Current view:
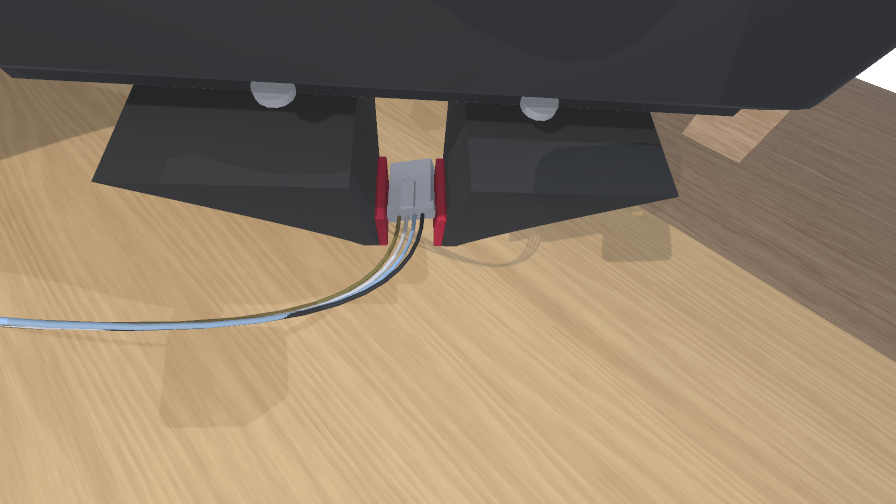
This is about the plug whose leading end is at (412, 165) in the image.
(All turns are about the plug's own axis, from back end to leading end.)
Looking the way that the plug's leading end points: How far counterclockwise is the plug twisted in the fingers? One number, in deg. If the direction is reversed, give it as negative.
16
